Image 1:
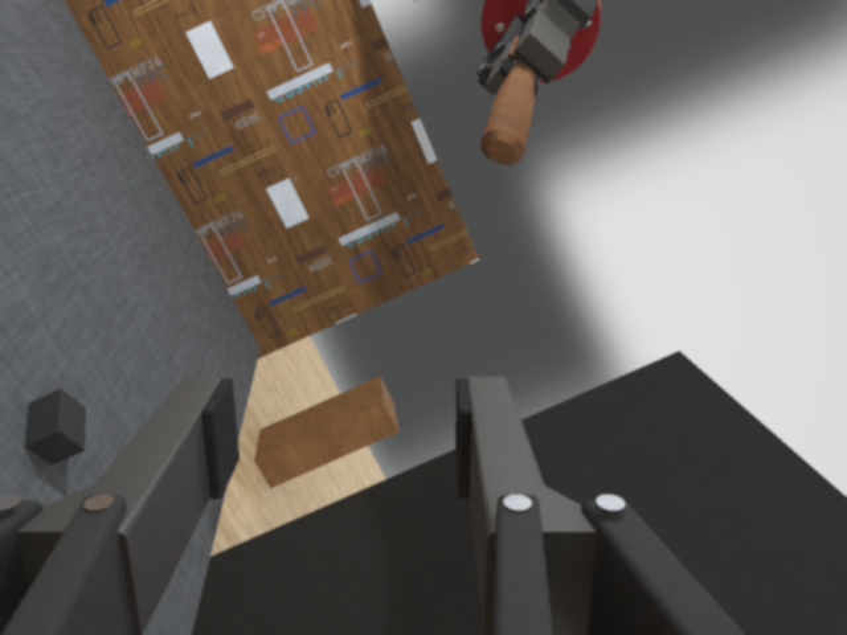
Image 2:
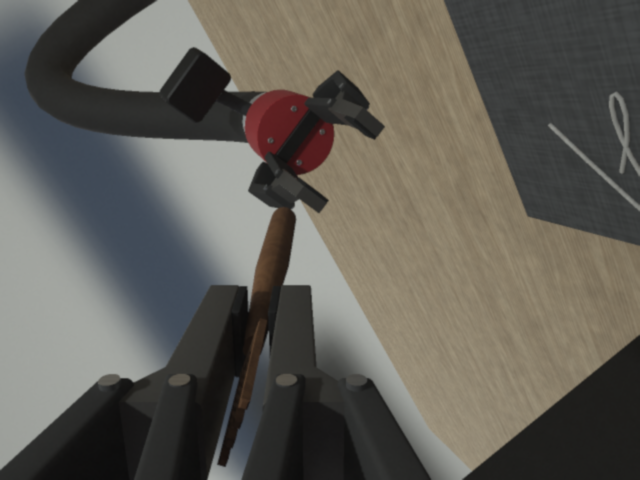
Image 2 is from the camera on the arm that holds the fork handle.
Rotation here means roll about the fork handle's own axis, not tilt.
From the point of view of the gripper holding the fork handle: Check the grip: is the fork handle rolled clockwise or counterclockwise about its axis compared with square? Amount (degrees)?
clockwise, 20 deg
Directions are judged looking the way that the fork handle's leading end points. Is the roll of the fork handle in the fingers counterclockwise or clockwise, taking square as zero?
clockwise
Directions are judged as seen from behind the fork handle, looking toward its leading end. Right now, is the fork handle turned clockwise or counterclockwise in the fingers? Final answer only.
clockwise
